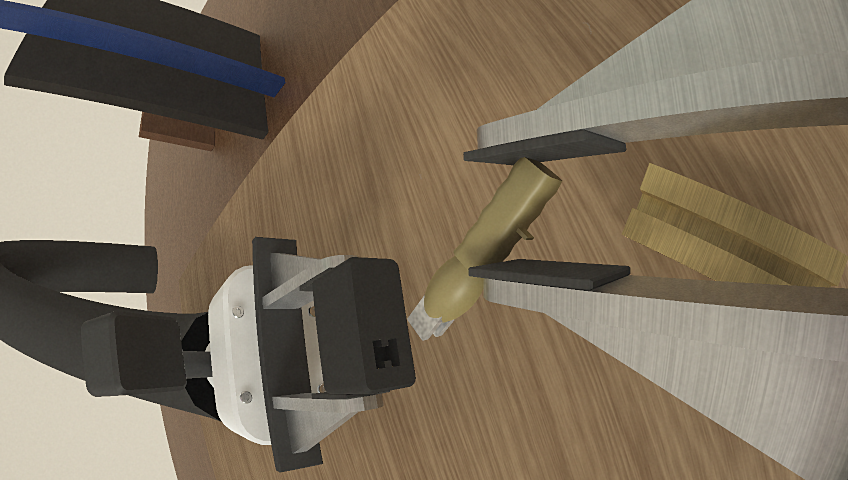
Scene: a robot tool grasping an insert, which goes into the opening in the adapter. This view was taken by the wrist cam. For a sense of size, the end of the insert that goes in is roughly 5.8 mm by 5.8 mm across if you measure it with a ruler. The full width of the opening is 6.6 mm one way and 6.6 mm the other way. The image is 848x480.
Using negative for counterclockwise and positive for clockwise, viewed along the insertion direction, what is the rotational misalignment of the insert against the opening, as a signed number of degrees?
-7.9°

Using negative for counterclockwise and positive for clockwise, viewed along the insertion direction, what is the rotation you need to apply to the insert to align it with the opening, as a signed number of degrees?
+7.9°

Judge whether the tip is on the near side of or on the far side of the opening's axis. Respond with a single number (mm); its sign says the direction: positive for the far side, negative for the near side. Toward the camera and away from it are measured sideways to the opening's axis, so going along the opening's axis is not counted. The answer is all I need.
1

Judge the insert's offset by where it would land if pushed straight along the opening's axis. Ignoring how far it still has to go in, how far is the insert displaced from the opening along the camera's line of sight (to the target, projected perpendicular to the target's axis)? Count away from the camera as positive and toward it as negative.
+1 mm

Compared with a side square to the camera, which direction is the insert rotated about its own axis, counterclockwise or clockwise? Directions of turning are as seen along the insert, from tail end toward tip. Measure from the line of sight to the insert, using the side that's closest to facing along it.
Clockwise

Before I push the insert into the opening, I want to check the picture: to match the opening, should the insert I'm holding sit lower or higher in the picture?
lower

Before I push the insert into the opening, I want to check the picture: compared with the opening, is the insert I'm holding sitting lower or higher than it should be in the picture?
higher

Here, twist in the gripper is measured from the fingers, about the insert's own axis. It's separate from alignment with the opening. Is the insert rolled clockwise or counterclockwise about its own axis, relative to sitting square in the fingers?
Clockwise

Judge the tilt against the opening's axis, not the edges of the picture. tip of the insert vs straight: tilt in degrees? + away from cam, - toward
-5.9°

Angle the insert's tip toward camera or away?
away

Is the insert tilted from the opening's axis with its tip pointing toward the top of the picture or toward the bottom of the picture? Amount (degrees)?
Down, 29.5°

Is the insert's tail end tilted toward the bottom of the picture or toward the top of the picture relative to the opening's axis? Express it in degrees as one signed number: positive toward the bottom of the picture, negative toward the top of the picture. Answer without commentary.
-29.5

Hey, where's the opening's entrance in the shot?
[386, 353]

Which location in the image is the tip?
[424, 328]

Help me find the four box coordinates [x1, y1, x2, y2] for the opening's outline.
[372, 338, 399, 368]

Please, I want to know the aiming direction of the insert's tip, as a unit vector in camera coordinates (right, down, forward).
[-0.49, 0.75, 0.44]

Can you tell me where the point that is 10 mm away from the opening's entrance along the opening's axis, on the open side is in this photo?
[412, 348]

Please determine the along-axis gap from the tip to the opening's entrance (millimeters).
14 mm

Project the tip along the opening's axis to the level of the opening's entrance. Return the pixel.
[387, 337]

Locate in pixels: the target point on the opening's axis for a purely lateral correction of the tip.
[423, 346]

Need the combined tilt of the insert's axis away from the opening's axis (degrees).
30.0°
